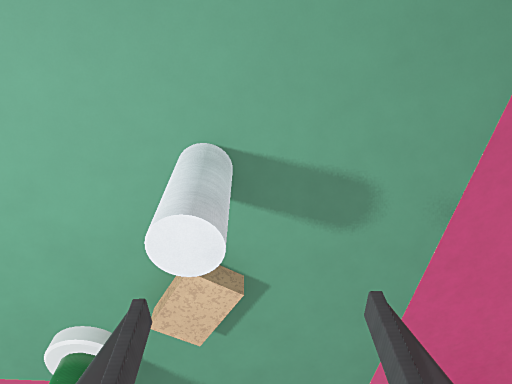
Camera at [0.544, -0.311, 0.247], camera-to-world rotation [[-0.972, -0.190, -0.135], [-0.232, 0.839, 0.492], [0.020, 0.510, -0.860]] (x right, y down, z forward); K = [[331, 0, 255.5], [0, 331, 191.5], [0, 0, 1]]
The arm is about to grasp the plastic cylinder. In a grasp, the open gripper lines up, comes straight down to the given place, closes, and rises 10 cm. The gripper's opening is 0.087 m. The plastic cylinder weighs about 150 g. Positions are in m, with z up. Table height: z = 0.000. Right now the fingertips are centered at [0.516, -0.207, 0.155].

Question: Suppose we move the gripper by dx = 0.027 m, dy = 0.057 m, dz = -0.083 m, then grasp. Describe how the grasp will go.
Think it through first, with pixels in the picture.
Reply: Open fingertips: [135, 262] and [260, 258]
Their height above the table: 0.073 m
Way in: clear.
Between the pads: nothing. They close 0.005 m to the side of it.
Answer: The fingers miss it, and close on air.

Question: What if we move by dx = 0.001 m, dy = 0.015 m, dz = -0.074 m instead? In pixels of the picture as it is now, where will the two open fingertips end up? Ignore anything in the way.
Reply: [176, 228] and [317, 224]
